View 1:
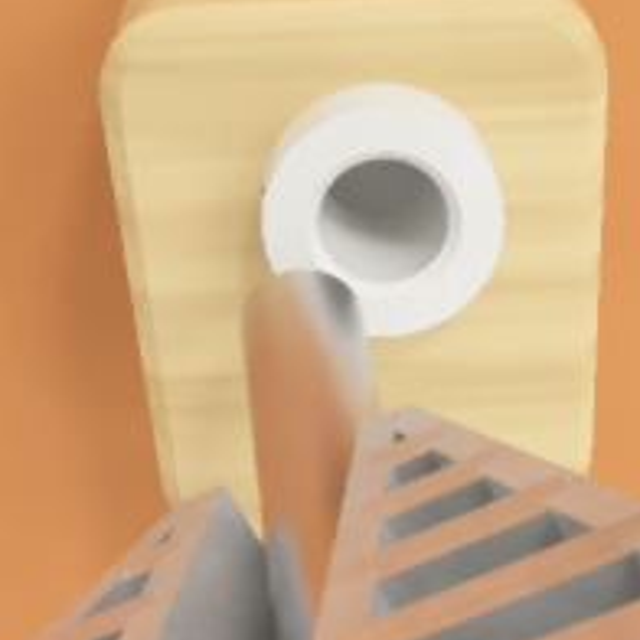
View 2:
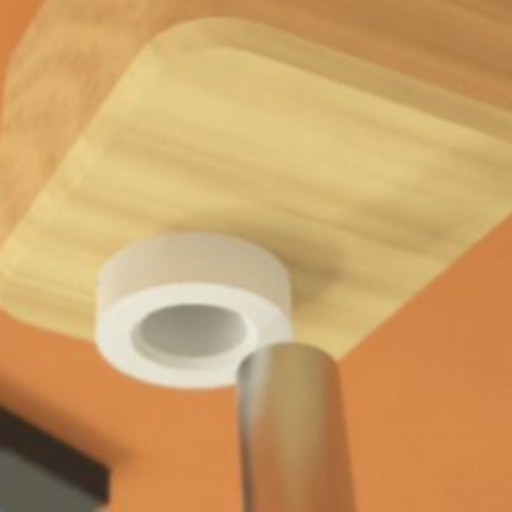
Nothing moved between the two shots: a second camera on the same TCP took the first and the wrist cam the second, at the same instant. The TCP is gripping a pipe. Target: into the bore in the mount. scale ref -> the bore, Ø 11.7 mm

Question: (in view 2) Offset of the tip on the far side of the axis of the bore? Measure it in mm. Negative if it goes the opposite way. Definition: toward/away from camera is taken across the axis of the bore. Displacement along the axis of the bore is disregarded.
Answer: -1.3
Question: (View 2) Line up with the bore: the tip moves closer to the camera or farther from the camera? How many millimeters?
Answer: 1.3 mm farther
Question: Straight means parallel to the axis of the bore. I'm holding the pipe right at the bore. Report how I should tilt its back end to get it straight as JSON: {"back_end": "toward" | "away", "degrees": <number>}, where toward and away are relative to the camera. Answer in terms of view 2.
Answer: {"back_end": "away", "degrees": 9.7}
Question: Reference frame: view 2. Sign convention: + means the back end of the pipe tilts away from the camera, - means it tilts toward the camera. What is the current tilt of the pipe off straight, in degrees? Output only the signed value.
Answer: -9.7
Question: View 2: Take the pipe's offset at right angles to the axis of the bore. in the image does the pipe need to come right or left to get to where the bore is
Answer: left
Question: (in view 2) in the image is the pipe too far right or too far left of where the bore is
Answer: too far right
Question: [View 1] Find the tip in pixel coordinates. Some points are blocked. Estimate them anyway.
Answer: (301, 321)
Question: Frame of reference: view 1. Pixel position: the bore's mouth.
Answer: (384, 227)
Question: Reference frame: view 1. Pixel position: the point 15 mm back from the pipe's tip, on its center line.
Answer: (319, 430)
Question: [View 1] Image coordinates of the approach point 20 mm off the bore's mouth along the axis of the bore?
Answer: (398, 330)
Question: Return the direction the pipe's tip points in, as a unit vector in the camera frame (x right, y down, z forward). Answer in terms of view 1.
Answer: [-0.16, -0.69, 0.70]
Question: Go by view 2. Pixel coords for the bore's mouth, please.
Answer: (193, 338)
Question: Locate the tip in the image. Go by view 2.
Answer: (287, 376)
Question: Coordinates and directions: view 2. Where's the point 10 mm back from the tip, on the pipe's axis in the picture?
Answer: (295, 459)
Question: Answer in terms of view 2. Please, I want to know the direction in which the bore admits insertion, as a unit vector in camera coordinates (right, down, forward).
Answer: [0.04, -0.73, 0.68]
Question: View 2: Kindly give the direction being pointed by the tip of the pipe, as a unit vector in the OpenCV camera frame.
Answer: [0.05, -0.61, 0.79]
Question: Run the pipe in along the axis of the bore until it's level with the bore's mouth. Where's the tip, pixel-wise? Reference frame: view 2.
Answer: (284, 330)
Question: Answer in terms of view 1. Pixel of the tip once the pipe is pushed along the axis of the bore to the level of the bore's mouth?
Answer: (301, 294)
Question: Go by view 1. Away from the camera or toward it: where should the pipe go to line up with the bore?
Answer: Toward it
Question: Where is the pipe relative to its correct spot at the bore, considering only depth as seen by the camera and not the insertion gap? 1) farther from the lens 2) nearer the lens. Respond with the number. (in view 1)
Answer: 1
